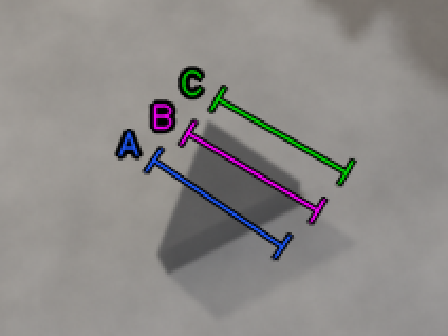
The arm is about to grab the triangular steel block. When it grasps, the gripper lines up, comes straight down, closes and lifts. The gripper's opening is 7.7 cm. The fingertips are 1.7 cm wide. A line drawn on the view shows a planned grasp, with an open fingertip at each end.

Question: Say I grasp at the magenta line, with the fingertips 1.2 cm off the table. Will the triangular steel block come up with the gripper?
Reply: Yes.
